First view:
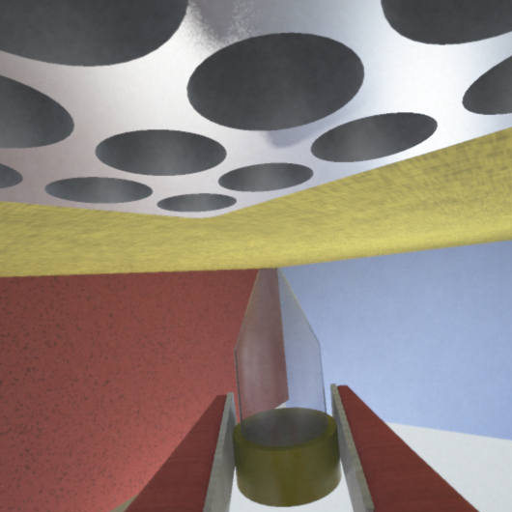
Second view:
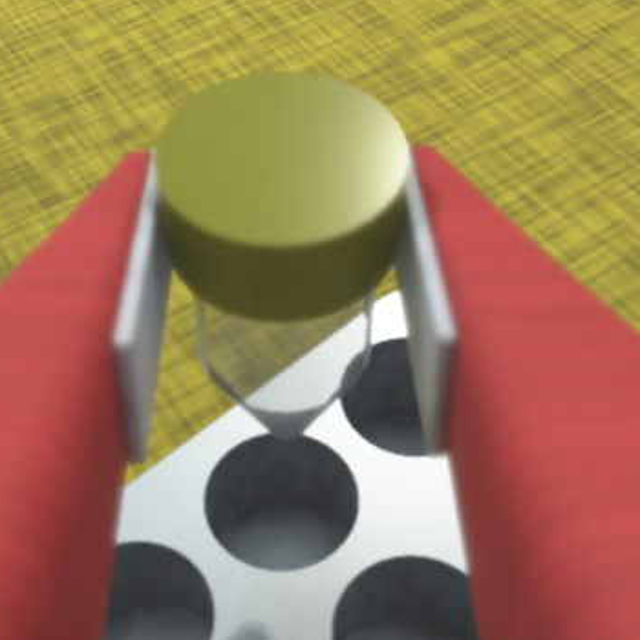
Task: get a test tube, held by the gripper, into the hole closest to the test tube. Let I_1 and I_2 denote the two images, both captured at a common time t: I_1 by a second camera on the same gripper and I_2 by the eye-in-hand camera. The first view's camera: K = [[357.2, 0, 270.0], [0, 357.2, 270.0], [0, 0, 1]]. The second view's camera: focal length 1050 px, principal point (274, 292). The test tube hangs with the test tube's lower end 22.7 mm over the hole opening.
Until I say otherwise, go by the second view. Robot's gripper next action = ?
Move the test tube 1.1 mm left. Then guide it straight in.
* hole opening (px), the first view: (265, 179)
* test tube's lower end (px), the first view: (269, 268)
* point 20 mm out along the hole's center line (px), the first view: (273, 257)
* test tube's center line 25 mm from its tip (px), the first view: (279, 369)
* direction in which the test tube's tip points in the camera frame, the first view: [-0.09, -1.00, 0.03]
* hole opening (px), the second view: (281, 498)
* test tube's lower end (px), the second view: (287, 423)
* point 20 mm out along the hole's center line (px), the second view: (279, 428)
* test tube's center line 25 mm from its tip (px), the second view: (284, 309)
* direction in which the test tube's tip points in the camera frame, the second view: [0.02, 0.64, 0.77]
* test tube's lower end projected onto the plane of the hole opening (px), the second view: (288, 503)
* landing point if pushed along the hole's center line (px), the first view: (261, 178)
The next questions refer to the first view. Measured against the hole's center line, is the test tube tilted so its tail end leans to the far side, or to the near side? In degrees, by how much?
0.0°
